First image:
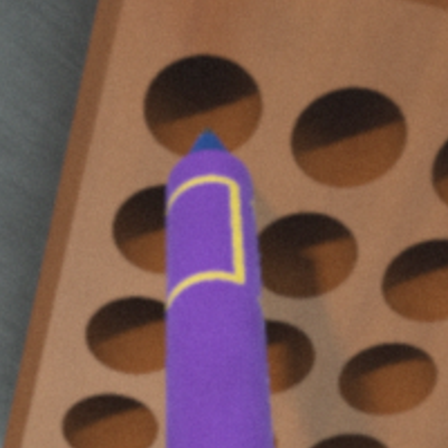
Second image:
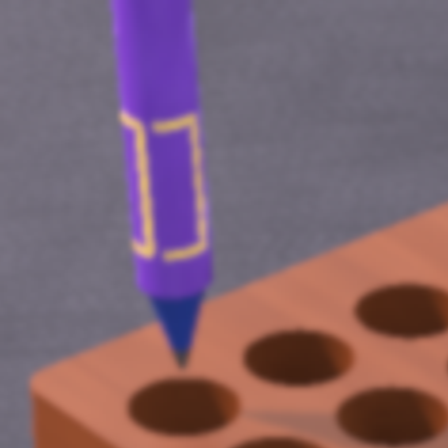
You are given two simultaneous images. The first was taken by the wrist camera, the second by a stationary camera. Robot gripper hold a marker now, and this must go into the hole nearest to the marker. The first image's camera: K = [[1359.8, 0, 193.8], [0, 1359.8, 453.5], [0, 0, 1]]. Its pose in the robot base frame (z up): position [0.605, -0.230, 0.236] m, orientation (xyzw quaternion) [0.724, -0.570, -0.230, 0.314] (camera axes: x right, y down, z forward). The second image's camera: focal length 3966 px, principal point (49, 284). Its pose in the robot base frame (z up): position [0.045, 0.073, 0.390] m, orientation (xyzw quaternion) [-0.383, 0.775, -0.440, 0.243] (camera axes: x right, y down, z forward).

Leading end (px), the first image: (207, 130)
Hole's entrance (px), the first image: (202, 108)
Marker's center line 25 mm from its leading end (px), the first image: (211, 219)
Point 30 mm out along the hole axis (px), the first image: (208, 221)
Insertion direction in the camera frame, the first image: [-0.02, -0.72, 0.70]
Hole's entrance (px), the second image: (184, 406)
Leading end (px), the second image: (182, 367)
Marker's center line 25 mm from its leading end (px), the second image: (171, 233)
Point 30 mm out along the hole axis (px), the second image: (179, 248)
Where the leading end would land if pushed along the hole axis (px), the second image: (184, 404)
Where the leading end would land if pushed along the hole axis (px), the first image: (206, 106)
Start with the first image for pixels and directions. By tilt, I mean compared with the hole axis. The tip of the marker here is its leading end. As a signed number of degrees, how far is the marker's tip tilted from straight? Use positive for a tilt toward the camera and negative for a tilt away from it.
-3°
